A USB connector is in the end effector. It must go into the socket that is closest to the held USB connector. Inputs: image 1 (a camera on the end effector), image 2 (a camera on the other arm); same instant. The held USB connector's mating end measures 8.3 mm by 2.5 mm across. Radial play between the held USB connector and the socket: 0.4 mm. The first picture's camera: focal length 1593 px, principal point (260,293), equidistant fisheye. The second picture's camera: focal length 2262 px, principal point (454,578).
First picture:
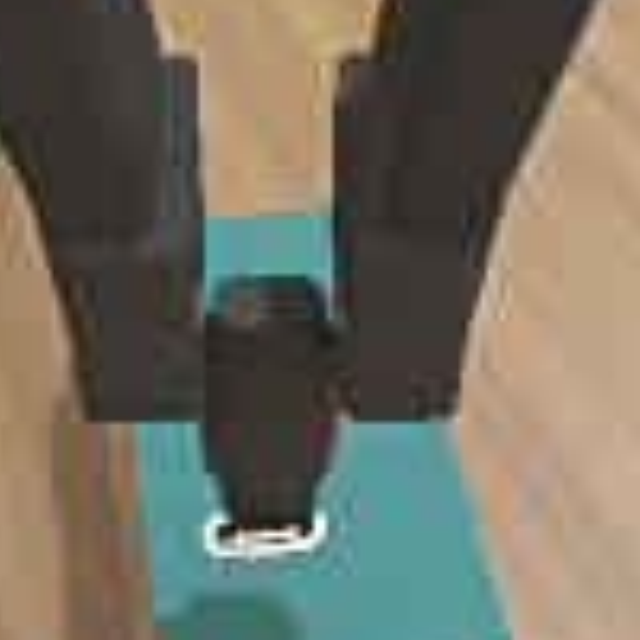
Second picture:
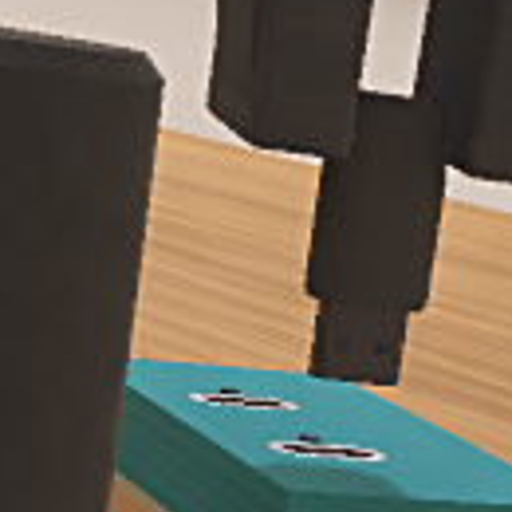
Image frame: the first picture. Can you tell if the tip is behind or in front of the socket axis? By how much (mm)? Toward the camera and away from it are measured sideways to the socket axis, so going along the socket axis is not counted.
In front, 3.1 mm
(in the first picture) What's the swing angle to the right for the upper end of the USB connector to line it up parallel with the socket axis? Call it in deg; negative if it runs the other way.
0
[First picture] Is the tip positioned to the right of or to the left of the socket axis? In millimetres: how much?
Right, 0.4 mm
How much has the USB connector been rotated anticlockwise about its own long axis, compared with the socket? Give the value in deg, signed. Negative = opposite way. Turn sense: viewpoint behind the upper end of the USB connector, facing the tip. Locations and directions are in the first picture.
-8
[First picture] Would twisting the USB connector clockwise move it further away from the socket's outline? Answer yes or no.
Yes
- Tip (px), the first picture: (268,509)
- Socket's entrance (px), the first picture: (264,530)
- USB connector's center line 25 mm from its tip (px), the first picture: (268,300)
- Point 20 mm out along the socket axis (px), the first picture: (263,380)
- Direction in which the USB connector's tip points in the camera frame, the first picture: [0.00, 0.71, 0.70]
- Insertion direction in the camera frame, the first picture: [0.00, 0.71, 0.70]
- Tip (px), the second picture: (352,380)
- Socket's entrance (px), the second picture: (327,451)
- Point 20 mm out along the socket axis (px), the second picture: (361,231)
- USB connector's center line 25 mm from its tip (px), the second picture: (395,96)
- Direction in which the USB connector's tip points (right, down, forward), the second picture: [-0.16, 0.96, 0.23]
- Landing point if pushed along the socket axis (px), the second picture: (340,459)
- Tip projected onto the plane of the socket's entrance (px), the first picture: (268,559)
